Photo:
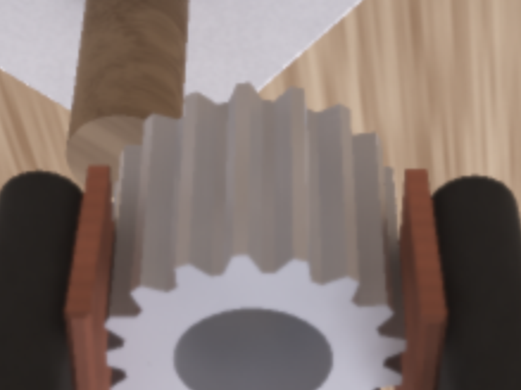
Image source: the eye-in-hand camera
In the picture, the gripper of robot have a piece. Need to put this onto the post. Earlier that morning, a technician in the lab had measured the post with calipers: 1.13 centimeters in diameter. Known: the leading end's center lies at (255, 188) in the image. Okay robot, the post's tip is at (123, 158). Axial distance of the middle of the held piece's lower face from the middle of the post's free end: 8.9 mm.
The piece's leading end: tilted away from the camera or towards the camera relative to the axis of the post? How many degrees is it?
0.3 degrees away

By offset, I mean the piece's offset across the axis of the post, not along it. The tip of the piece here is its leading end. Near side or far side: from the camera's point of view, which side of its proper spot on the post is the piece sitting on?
Near side

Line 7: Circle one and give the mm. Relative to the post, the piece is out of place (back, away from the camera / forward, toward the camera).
Forward, toward the camera, 5.7 mm

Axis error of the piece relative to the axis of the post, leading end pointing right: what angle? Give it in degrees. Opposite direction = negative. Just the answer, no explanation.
0.0

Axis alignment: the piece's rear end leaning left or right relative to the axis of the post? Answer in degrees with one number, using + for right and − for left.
0.0
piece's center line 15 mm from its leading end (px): (253, 311)
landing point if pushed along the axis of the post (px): (255, 123)
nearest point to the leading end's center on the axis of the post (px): (117, 223)
